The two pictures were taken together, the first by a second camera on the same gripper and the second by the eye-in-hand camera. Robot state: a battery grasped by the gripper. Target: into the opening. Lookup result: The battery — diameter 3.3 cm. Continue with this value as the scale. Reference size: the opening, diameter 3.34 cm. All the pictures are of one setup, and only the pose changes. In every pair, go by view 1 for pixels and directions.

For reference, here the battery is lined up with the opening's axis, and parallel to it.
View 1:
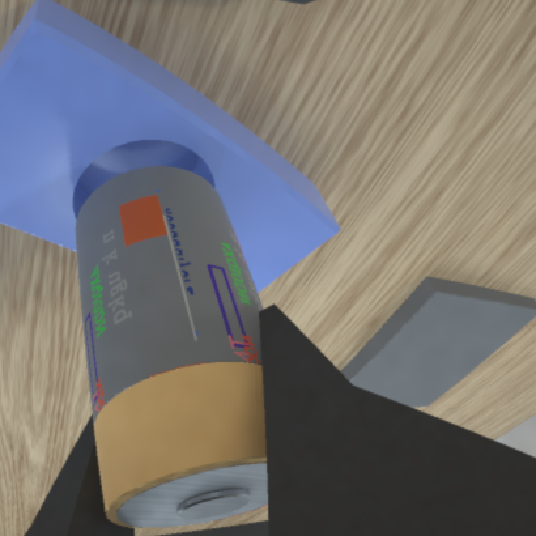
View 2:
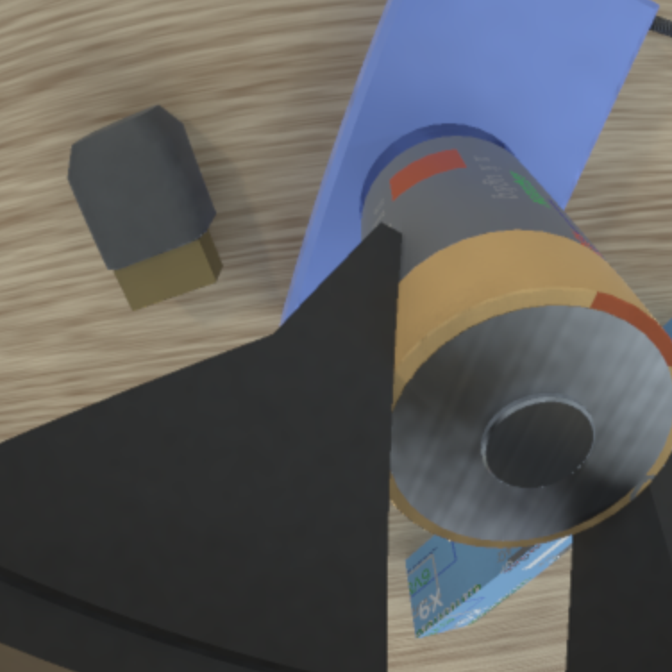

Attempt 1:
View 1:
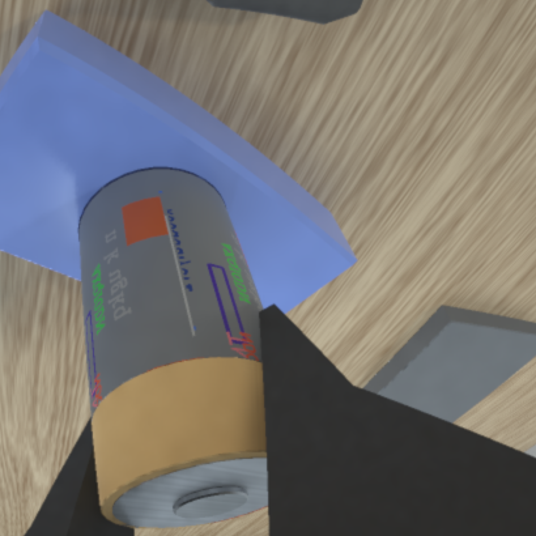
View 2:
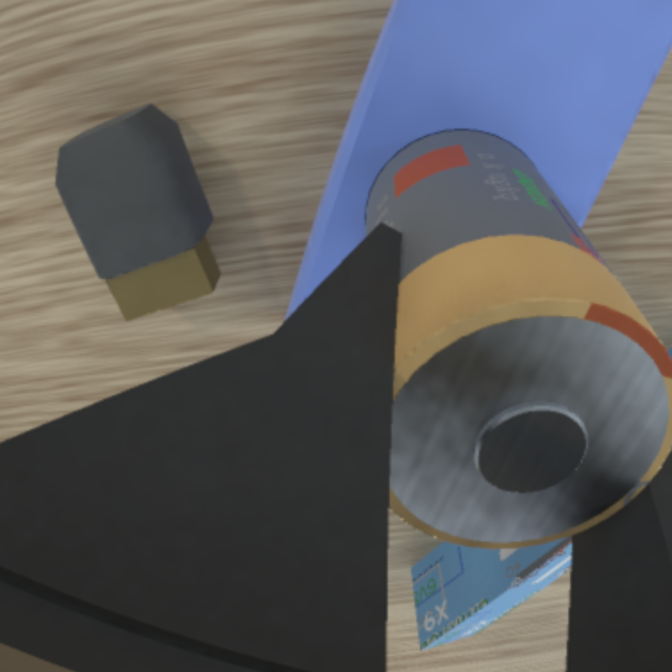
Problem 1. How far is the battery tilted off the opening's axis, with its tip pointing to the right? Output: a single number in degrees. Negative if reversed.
-0.2
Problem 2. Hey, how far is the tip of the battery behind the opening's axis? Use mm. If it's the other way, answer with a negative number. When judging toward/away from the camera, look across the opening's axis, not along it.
0.0
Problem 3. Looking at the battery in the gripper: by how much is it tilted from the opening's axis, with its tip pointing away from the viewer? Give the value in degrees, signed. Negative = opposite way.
0.1
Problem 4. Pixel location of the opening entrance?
(153, 229)
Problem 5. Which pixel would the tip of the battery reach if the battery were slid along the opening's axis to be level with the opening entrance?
(154, 229)

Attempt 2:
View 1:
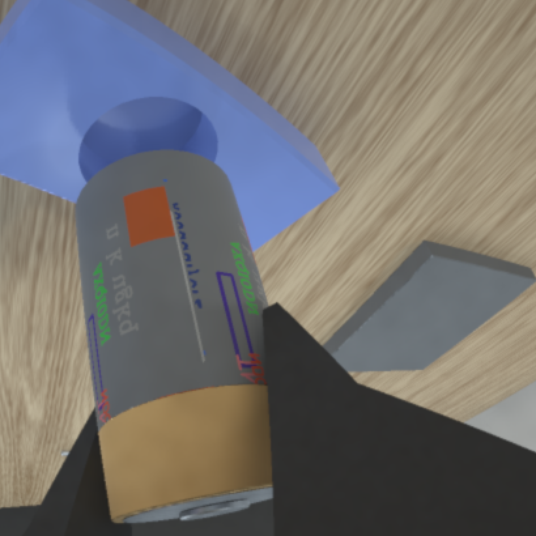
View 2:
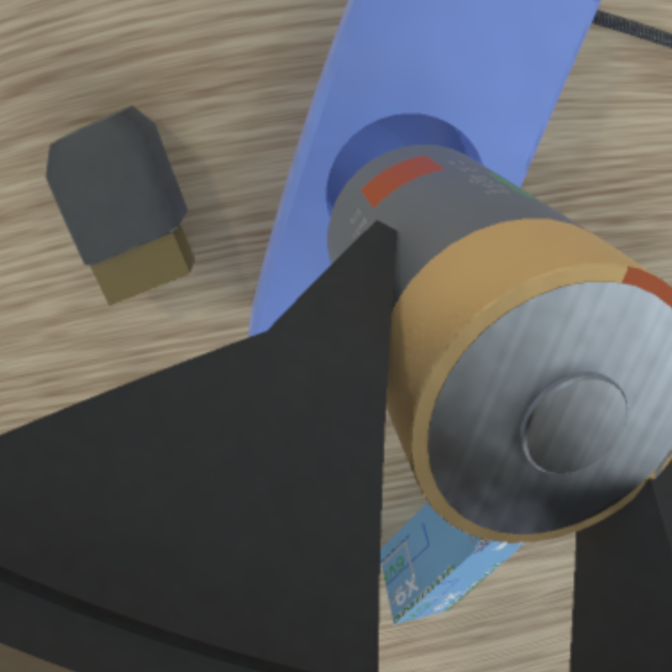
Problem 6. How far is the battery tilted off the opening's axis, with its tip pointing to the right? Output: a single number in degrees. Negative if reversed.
1.0
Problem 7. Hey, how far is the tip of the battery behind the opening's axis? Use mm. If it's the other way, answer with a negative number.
-1.9
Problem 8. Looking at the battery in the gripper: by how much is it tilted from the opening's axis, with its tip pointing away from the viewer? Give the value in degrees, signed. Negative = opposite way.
-5.0
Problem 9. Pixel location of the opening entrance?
(149, 155)
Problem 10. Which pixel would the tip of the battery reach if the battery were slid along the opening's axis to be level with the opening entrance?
(141, 150)

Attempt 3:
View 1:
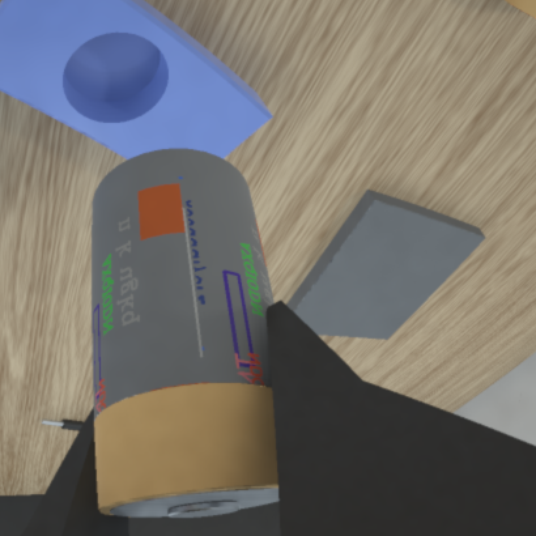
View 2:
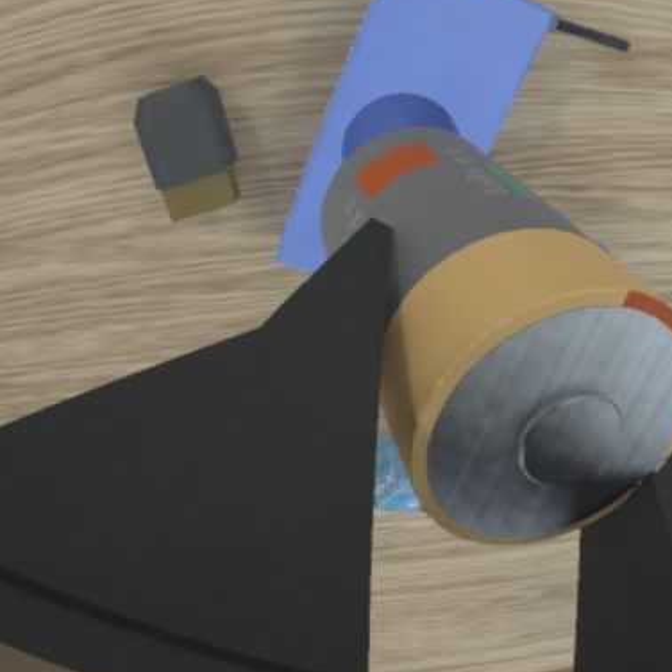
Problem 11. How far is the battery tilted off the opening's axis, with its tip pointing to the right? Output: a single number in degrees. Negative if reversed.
6.8
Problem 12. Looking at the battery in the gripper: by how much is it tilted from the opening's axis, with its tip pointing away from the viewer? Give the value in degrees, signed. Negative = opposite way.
-7.6
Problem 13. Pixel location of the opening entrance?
(115, 79)
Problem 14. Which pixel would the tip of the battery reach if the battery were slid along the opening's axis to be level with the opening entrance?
(133, 76)

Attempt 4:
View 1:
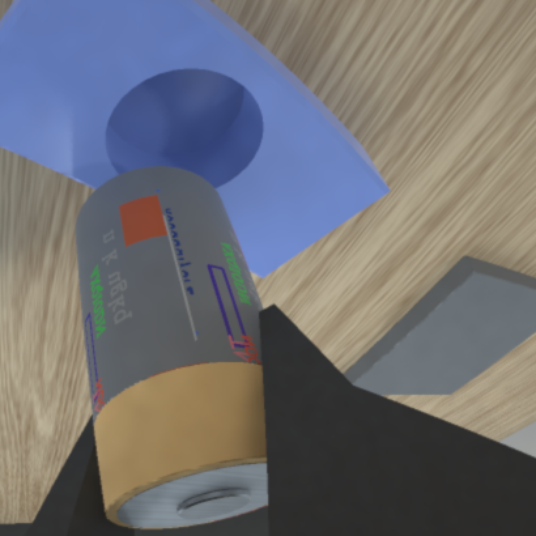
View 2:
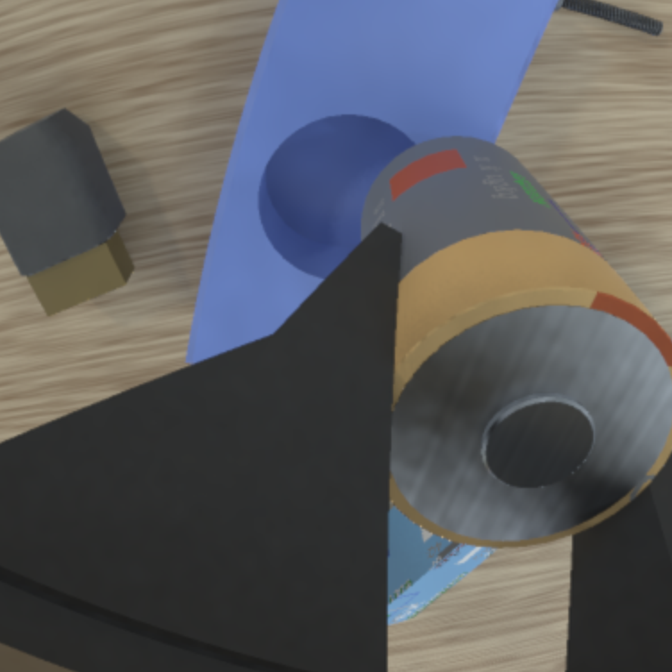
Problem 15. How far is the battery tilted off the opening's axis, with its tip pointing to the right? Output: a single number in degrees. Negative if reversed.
-2.8
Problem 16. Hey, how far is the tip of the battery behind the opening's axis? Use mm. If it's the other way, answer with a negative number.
15.0
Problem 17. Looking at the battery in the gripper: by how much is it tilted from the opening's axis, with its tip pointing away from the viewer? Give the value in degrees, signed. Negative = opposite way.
1.8
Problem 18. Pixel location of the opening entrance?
(185, 137)
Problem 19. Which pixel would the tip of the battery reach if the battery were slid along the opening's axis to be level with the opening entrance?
(146, 198)
